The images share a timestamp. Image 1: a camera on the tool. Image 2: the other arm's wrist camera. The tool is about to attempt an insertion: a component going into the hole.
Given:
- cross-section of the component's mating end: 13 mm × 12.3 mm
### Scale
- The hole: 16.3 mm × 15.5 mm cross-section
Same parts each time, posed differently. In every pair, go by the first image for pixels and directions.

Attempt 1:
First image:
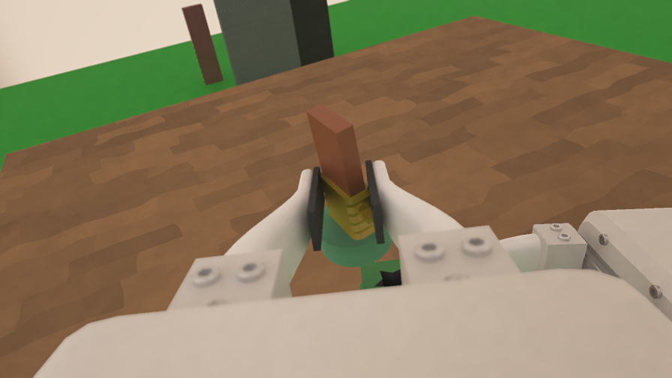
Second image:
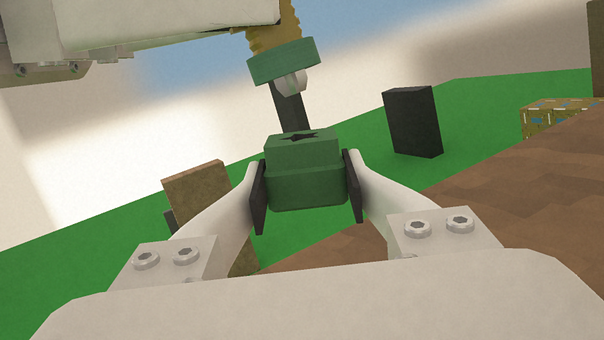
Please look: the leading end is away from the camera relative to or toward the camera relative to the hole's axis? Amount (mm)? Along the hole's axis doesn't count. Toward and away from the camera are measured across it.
0.5 mm toward
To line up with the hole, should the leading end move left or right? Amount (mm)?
11.8 mm right
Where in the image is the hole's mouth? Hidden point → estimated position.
(393, 279)

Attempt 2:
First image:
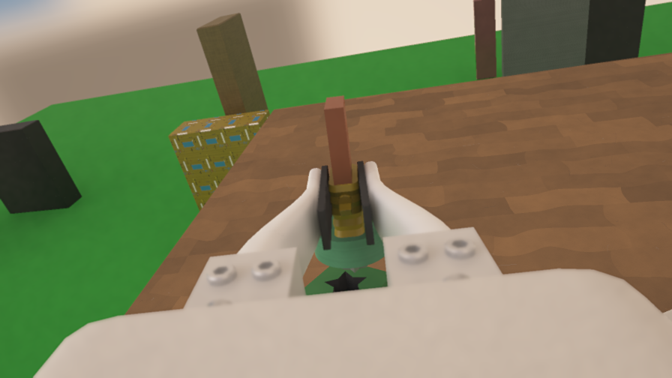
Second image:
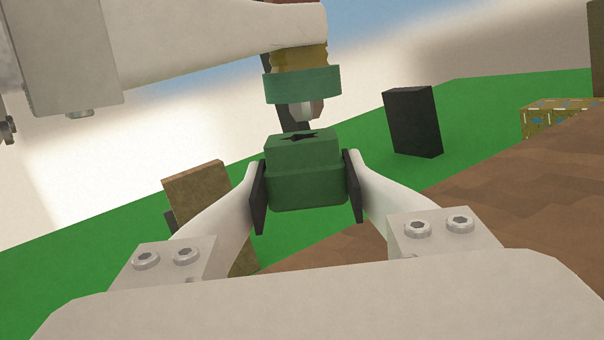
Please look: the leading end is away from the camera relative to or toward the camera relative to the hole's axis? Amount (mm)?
0.5 mm away
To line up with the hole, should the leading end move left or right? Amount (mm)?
4.2 mm left
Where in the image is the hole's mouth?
(345, 283)

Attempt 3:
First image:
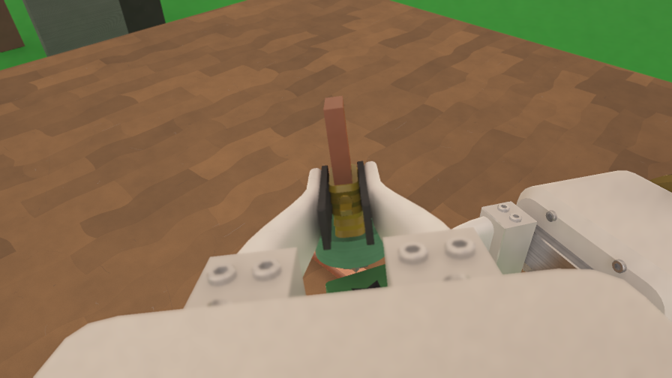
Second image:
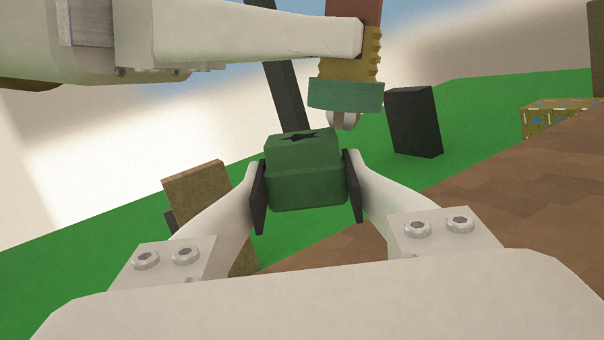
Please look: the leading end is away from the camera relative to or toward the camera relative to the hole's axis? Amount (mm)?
14.7 mm away
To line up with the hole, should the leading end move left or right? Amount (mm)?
5.4 mm right
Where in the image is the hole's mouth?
(372, 297)

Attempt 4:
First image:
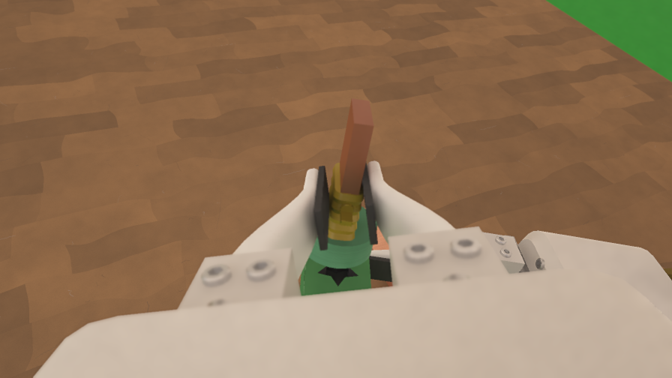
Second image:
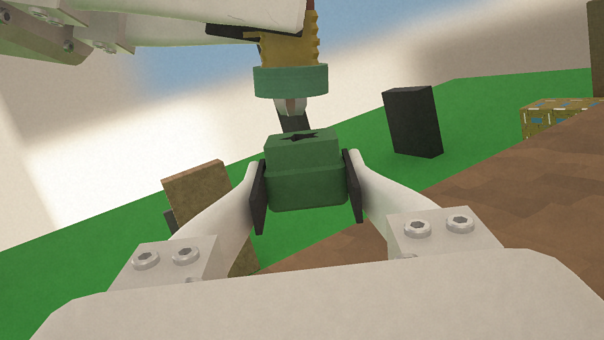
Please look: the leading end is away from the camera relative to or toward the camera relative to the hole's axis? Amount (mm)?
2.3 mm toward
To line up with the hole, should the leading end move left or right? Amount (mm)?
2.8 mm right
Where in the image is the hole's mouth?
(338, 269)

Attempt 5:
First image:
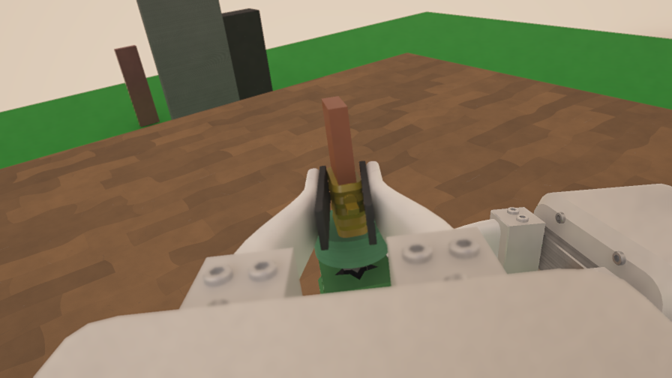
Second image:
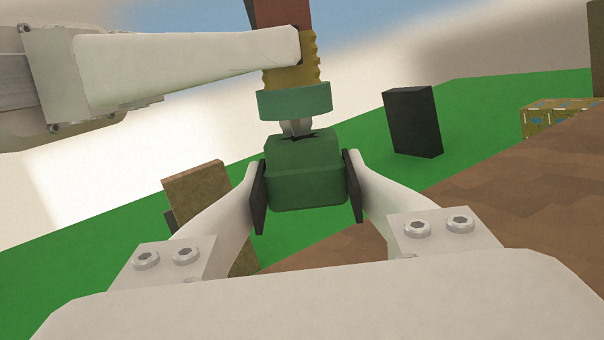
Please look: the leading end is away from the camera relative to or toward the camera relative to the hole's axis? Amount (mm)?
0.5 mm toward
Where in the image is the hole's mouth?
(355, 267)
